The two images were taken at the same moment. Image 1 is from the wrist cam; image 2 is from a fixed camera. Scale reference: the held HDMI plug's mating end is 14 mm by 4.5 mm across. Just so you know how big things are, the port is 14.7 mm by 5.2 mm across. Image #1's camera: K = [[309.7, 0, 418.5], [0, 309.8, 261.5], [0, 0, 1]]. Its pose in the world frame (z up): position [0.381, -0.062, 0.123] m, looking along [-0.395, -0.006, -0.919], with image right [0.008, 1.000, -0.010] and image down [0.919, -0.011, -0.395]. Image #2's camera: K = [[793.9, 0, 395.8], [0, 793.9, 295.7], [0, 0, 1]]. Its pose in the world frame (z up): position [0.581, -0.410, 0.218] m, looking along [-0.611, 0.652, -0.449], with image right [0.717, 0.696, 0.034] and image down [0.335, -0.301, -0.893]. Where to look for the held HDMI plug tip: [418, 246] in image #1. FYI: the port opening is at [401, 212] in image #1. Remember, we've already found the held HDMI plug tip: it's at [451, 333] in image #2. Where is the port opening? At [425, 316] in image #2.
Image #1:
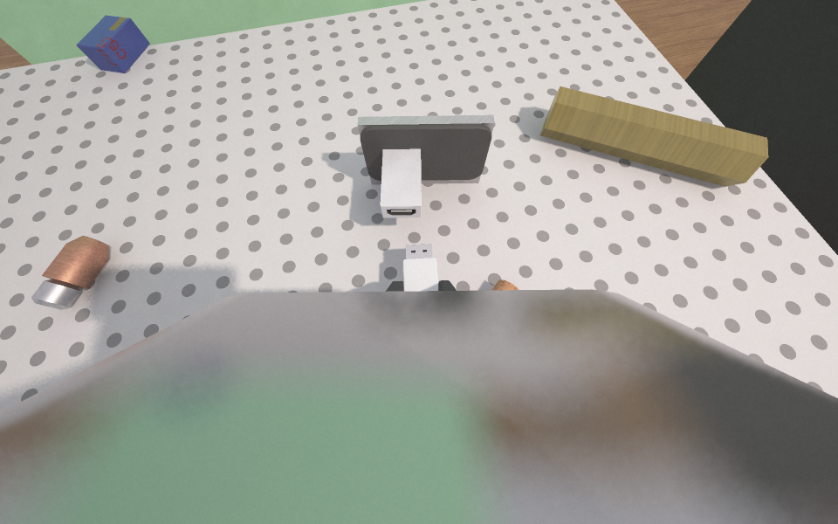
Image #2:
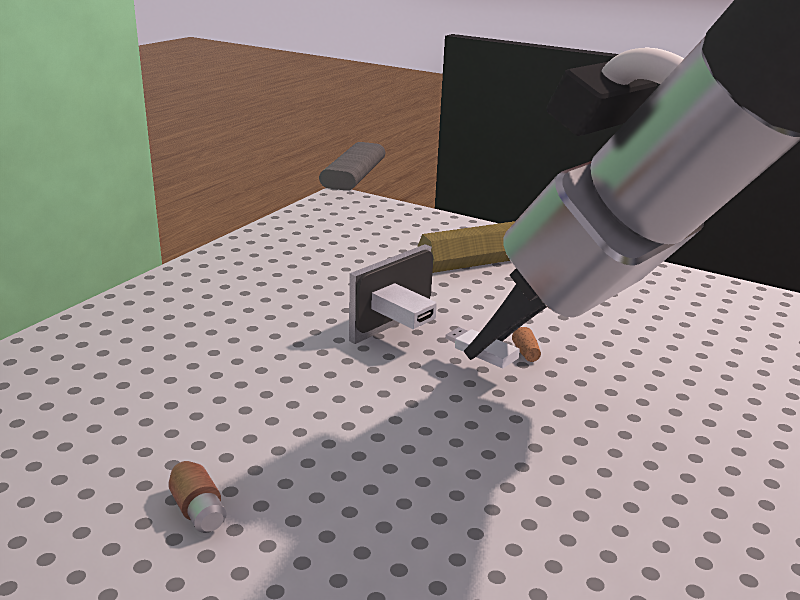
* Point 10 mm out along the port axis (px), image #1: [401, 228]
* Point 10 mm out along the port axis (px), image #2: [437, 321]
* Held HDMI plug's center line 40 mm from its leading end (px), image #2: [503, 355]
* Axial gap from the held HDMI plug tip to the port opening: 1.53 cm
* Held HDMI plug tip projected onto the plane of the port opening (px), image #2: [433, 325]
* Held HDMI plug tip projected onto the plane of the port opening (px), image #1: [418, 221]
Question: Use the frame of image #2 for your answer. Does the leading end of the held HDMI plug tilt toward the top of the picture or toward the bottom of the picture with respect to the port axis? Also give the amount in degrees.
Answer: Down, 3°
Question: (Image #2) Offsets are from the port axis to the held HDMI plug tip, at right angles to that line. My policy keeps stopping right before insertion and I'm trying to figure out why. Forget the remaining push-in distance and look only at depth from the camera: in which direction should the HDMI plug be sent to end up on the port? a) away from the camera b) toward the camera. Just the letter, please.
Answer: b
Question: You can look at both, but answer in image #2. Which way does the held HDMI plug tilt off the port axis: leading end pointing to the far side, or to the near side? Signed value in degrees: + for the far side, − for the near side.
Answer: -1
